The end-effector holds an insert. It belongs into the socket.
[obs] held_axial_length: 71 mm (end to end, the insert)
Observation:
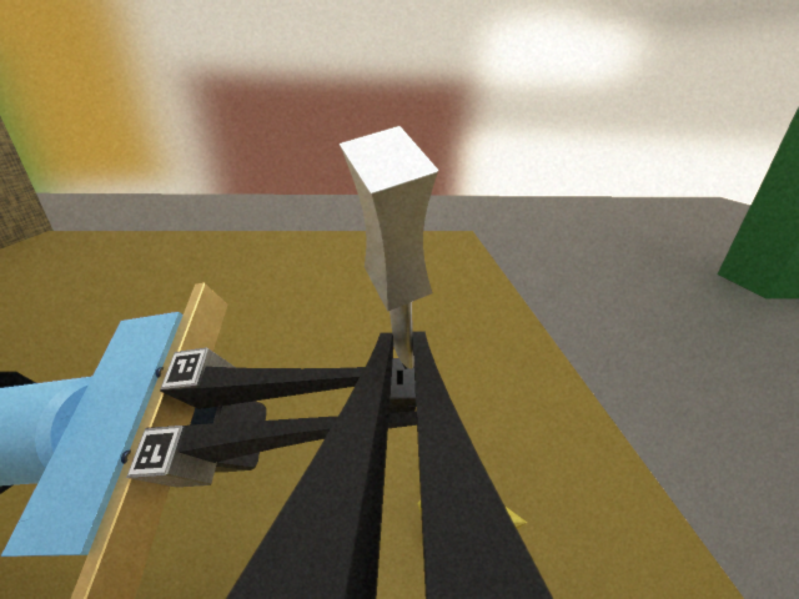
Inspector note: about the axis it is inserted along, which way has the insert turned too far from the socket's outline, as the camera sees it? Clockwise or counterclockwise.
counterclockwise
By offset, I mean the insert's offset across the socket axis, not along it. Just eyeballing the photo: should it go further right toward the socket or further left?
It should go further left.
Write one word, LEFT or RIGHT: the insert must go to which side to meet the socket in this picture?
LEFT
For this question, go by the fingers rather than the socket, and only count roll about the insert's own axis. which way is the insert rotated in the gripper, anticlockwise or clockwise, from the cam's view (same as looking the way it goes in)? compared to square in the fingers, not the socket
anticlockwise
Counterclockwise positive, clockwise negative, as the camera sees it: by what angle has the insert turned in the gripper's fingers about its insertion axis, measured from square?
23.3°
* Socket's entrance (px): (399, 377)
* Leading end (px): (404, 362)
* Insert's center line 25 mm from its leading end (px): (400, 320)
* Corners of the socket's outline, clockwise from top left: (396, 370), (402, 370), (402, 384), (397, 384)
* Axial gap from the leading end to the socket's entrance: 12 mm
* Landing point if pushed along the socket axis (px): (403, 377)
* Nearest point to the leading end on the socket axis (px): (400, 362)
